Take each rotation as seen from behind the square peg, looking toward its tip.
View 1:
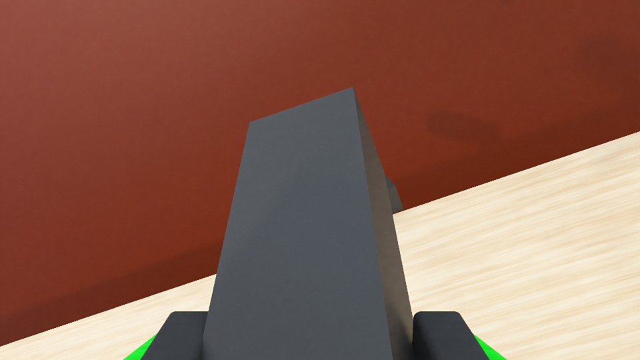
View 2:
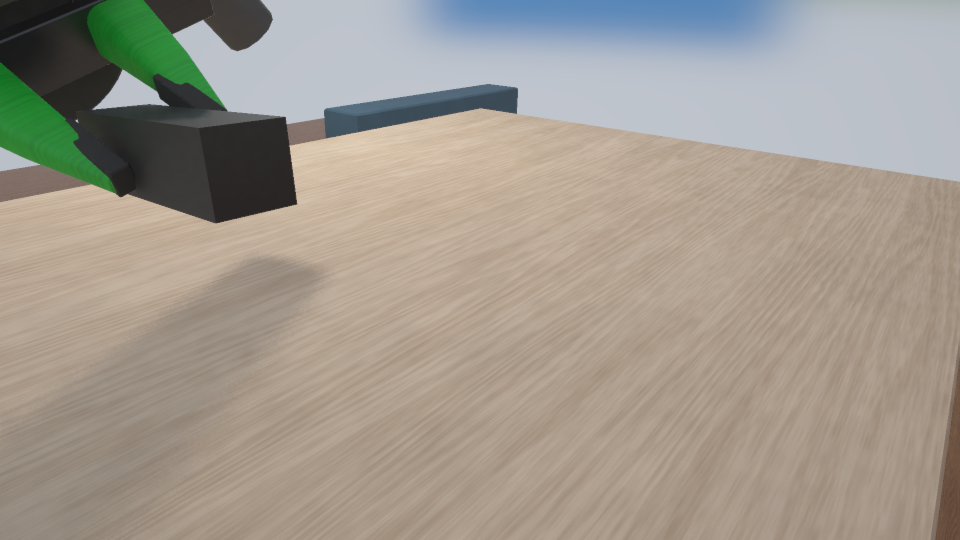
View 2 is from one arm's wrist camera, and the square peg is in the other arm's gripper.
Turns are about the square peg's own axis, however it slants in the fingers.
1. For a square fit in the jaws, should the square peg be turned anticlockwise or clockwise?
clockwise
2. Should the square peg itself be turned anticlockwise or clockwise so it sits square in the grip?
clockwise
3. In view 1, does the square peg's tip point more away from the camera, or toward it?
away
